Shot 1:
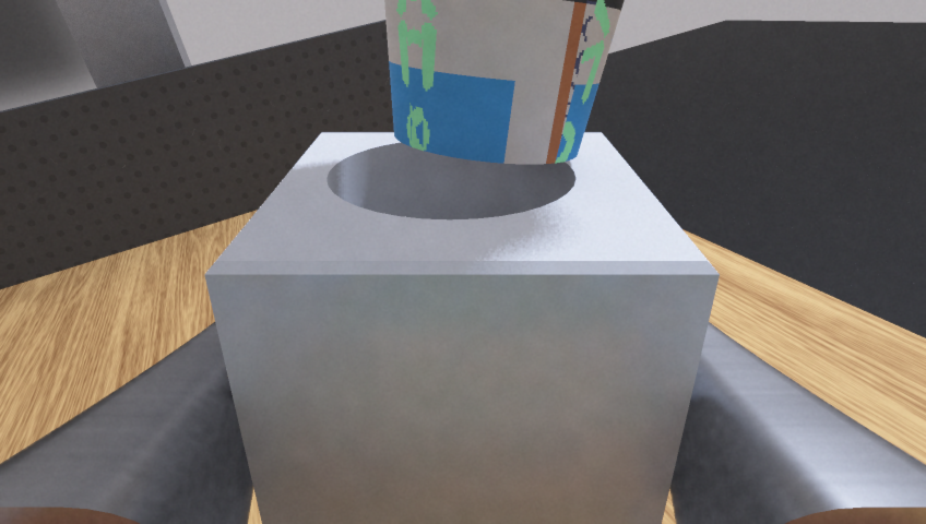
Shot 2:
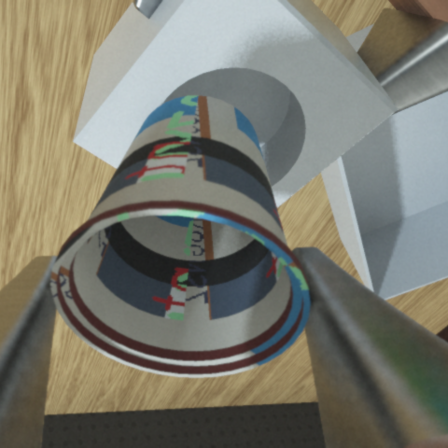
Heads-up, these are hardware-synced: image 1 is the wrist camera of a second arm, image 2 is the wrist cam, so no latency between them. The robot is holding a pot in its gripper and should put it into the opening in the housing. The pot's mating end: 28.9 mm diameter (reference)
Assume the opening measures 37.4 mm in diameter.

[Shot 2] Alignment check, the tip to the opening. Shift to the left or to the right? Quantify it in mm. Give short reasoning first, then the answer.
Tip at (197, 151), opening at (227, 141)
Gap along the axis ≈ 3.1 mm
Pushed straight in, it lands at (196, 144)
Its miss has a component of 30.9 px to the left
Scale that way ≈ 4.16 px/mm
Offset = 30.9 / 4.16 = 7.4 mm
So: 7.4 mm right
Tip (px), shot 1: (485, 142)
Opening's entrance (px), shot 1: (451, 171)
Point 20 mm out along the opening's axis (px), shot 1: (450, 31)
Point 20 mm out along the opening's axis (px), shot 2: (237, 192)
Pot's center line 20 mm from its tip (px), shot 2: (190, 205)
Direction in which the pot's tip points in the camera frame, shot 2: [0.11, -0.66, 0.74]
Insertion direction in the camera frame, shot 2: [-0.02, -0.66, 0.75]
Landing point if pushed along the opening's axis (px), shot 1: (485, 161)

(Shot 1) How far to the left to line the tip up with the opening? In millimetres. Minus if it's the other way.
5.3

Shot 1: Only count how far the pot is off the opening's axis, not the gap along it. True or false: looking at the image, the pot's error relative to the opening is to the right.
True

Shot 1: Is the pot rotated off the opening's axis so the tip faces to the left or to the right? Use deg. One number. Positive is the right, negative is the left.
-5

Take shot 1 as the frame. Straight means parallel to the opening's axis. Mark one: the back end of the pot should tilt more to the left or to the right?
left
